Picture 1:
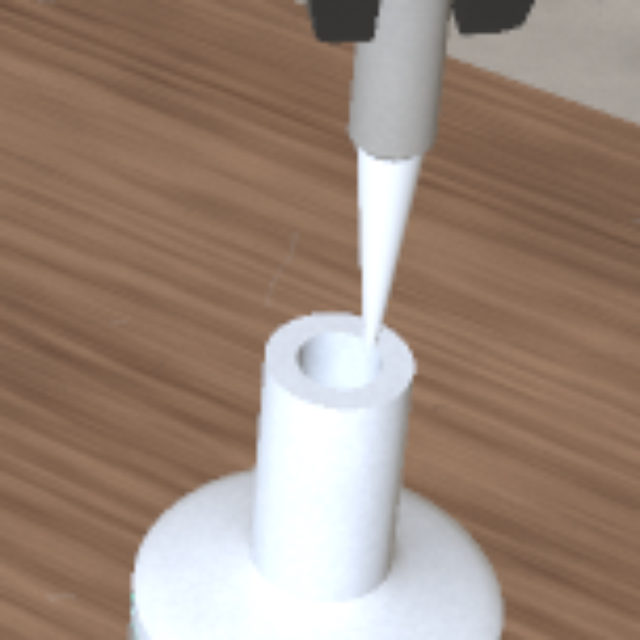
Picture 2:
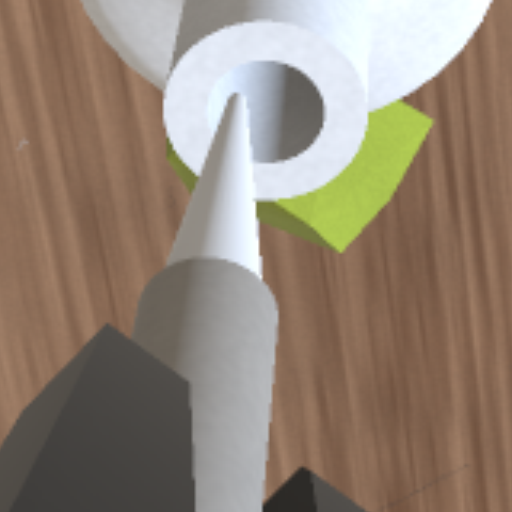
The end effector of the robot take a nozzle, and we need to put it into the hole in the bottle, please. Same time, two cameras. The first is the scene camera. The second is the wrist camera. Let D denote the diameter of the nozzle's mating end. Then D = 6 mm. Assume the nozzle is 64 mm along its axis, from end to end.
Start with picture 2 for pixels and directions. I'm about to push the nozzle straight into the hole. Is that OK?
No. Shift the nozzle 2.0 mm right and 1.8 mm farther from the camera. Then push it straight in.
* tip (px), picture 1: (370, 343)
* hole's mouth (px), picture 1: (339, 360)
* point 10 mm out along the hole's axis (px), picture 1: (347, 275)
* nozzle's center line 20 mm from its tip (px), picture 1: (388, 168)
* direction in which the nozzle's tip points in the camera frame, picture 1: [0.03, 0.82, 0.57]
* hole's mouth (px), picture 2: (265, 112)
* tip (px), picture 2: (237, 100)
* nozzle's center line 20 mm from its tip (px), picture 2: (213, 274)
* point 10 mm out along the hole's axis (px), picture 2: (257, 191)
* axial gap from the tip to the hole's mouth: 2.1 mm
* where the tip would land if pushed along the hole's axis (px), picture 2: (239, 85)
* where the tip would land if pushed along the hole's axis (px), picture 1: (368, 360)
